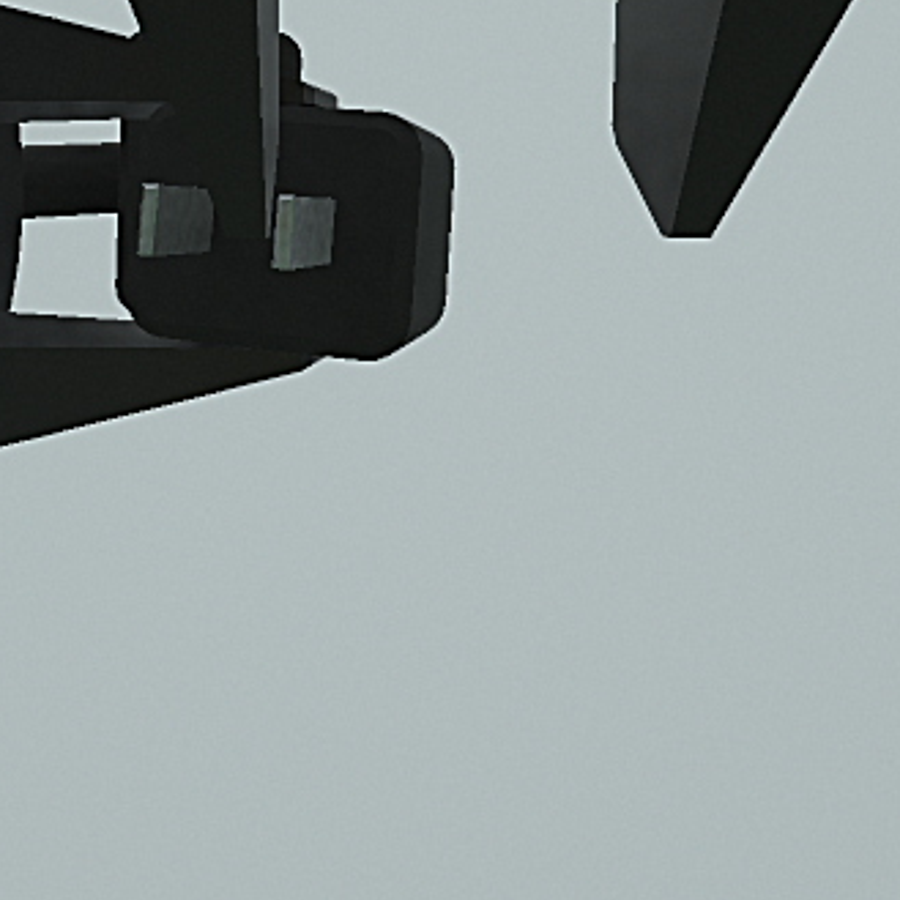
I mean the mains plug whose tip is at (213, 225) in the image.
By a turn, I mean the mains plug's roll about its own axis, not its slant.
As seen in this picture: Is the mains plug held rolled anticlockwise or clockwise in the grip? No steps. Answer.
clockwise
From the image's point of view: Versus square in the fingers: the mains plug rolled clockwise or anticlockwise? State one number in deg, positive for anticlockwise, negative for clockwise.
-4
